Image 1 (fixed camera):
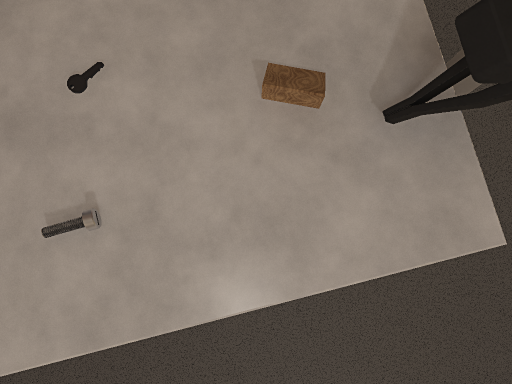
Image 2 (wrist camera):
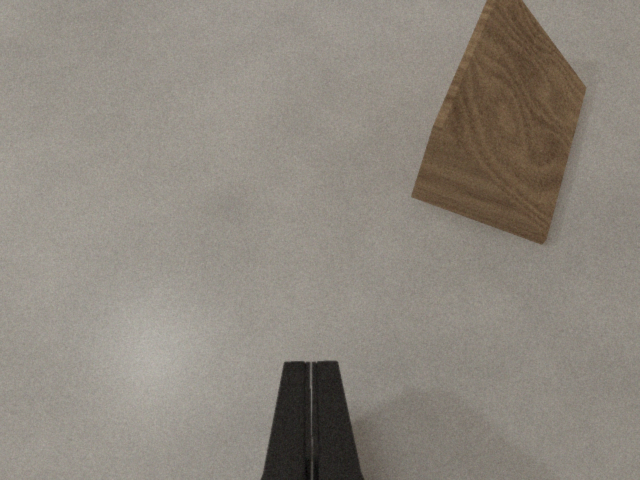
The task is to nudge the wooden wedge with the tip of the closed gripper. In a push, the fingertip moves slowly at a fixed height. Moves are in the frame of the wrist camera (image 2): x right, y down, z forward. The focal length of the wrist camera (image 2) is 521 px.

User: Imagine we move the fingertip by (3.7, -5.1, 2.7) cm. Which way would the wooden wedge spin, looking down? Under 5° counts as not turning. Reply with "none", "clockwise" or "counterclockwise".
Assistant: none

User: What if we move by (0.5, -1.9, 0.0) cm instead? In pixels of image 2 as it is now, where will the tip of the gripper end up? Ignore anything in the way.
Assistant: (336, 312)

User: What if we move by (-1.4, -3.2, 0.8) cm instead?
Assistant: (249, 244)
